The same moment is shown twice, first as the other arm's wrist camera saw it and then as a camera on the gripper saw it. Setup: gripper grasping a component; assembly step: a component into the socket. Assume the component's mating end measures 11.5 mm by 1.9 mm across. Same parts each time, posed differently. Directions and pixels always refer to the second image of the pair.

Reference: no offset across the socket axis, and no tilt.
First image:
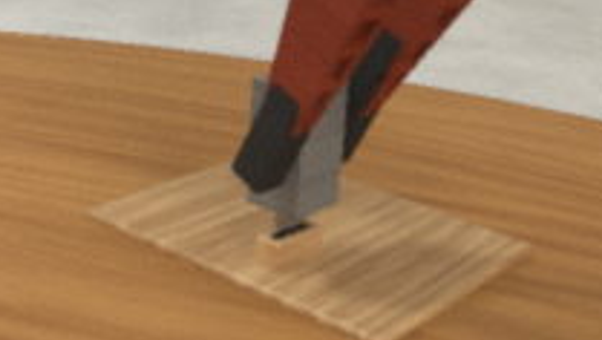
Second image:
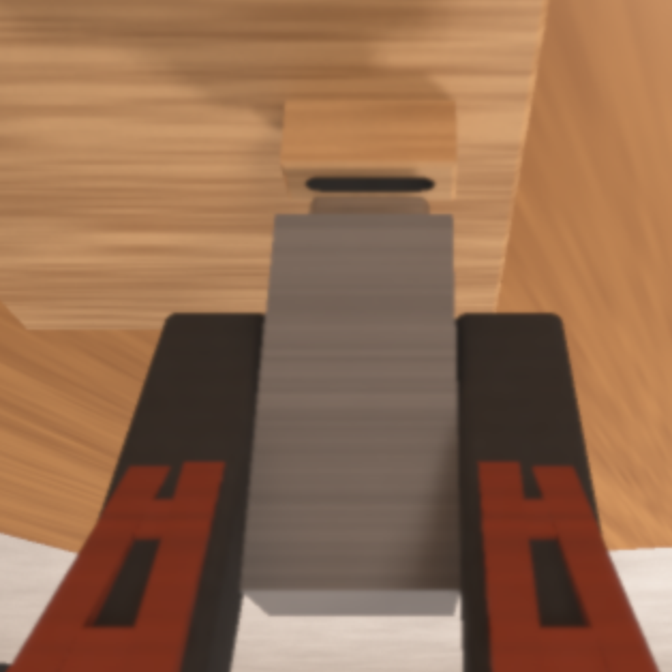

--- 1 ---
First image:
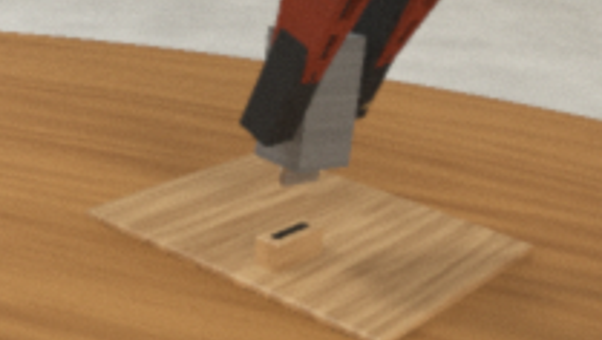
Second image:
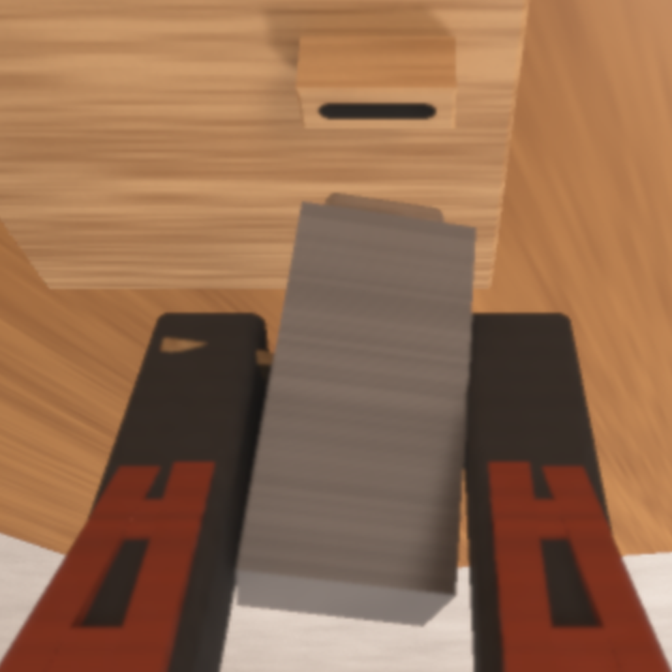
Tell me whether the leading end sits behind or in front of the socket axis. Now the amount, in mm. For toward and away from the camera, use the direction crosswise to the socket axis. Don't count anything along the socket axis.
in front, 2.5 mm
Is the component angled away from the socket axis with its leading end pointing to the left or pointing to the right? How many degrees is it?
right, 5°
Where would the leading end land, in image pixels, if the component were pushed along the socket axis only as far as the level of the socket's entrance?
[388, 97]
